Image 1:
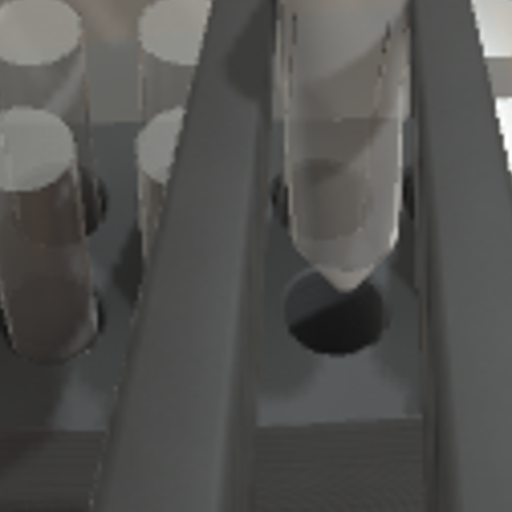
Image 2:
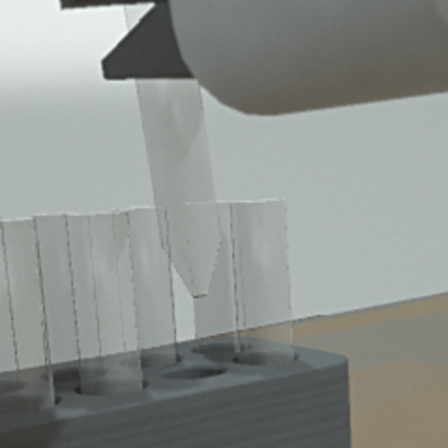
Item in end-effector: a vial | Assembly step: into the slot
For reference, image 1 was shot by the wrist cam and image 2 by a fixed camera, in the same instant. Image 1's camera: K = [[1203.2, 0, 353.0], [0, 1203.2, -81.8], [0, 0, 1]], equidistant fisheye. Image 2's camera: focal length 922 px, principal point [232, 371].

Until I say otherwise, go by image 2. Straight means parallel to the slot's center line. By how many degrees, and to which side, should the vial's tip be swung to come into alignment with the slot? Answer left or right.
4.7 degrees, left
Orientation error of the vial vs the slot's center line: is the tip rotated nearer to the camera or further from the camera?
Further
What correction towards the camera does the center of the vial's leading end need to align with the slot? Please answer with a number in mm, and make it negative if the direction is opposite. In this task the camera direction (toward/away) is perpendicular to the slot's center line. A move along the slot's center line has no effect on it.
-7.4
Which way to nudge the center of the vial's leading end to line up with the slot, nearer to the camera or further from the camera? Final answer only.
Further
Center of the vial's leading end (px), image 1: [344, 281]
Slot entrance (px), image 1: [335, 308]
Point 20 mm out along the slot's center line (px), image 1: [345, 236]
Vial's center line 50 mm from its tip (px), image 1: [342, 32]
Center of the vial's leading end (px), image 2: [199, 296]
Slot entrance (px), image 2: [192, 371]
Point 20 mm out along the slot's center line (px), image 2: [187, 293]
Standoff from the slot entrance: 20.0 mm
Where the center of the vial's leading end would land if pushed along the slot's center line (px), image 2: [205, 377]
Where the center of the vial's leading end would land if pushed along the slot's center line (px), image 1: [334, 351]
